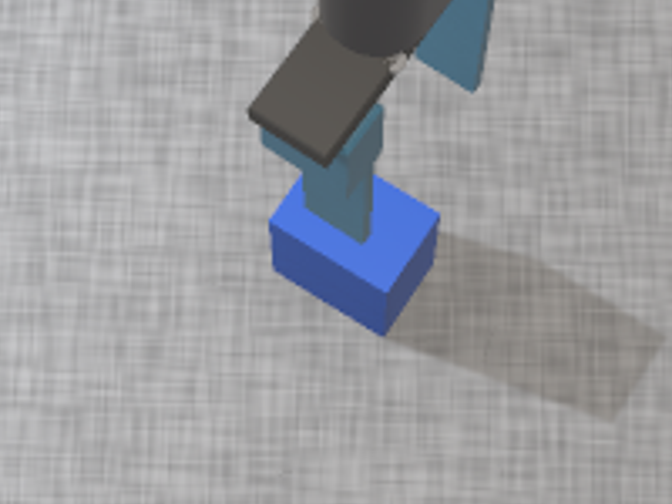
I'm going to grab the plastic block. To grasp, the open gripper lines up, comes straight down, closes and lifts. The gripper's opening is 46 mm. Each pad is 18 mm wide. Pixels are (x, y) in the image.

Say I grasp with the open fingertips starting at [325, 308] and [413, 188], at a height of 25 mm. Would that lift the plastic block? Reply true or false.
true
